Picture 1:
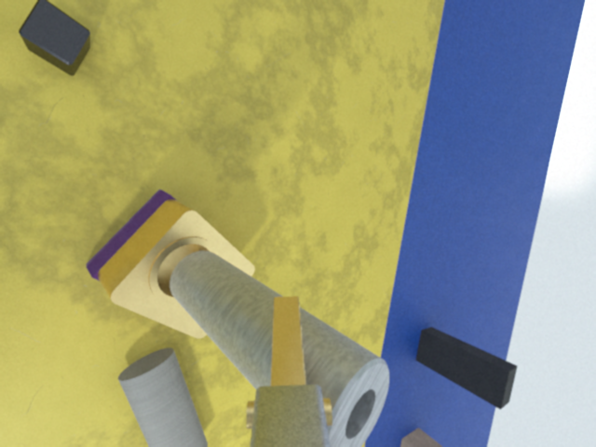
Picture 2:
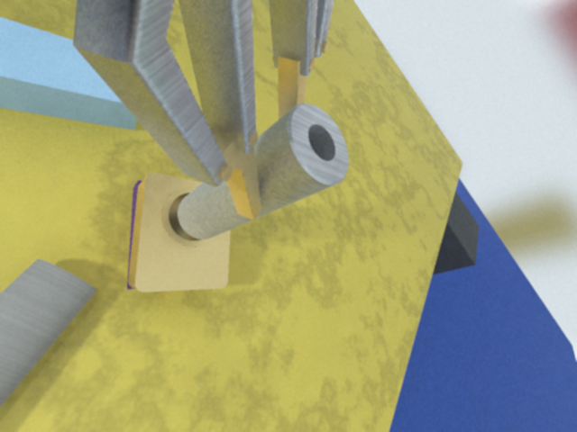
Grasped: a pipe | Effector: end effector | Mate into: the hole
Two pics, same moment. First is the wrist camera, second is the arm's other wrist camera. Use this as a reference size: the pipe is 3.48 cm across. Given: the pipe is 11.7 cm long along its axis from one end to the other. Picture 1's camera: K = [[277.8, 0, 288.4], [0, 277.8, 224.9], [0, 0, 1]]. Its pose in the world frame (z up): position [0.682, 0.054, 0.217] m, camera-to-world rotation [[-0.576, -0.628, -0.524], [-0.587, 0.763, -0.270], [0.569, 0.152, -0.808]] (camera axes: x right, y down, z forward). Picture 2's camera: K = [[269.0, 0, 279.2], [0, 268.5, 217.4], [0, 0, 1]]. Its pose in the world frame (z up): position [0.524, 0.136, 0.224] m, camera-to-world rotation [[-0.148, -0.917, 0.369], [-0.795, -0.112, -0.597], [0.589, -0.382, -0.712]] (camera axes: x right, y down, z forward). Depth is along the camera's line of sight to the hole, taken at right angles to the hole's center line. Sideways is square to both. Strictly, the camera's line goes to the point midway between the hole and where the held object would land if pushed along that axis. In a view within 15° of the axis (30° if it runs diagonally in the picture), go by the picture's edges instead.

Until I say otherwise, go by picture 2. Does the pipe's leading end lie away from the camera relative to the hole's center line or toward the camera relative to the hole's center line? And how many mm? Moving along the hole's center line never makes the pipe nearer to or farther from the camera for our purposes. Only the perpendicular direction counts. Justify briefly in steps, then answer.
Picture 2: tip at x=202, y=215, hole at x=194, y=216
Picture 1: tip at x=199, y=278, hole at x=187, y=271
Let g be the gap along the axis, d the offset away from picture 2's camera, and s the offset downward in picture 2
s ≈ 1.3 mm
In picture 2 it looks 5.4 mm out along the axis: 0.36 g + 0.93 d - 0.01 s = 5.4
In picture 1 it looks 8.1 mm out along the axis: 0.62 g - 0.4 d + 0.67 s = 8.1
Solving: g = 12.3 mm, d = 1.0 mm
=> away, 1.0 mm
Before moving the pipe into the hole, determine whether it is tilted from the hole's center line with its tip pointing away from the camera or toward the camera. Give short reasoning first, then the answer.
If it were straight, the pipe would be seen about 23° from end-on
It's seen about 28° from end-on
Its back end leans 28 - 23 = 5° away from the camera, so its tip points toward the camera
=> toward
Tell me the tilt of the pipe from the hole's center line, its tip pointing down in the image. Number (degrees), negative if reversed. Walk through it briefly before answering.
Tip at x=202, y=215
50 mm back along its center line: x=237, y=194
If it were straight, that would be at x=235, y=204
The difference has a component of 9.1 px up in the image
At about 1.75 px/mm, that's 9.1 / 1.75 = 5.2 mm
Its back end leans asin(5.2 / 50) = 6° that way, so its tip points down in the image
=> 6
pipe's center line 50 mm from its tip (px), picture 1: x=243, y=315
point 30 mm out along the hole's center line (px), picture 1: x=212, y=293
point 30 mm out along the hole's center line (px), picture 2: x=210, y=210
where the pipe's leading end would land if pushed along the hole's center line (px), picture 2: x=195, y=217
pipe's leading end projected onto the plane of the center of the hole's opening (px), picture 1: x=189, y=269
